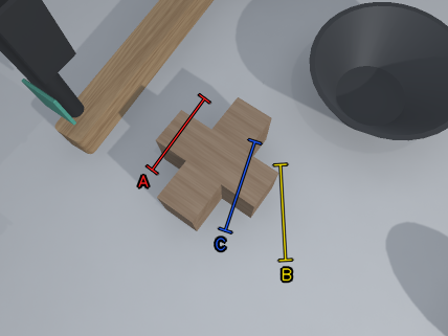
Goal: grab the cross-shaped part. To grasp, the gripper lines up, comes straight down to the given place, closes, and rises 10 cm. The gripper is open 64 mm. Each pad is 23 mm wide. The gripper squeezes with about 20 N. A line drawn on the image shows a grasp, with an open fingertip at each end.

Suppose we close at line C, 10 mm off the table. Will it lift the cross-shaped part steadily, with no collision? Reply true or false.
false
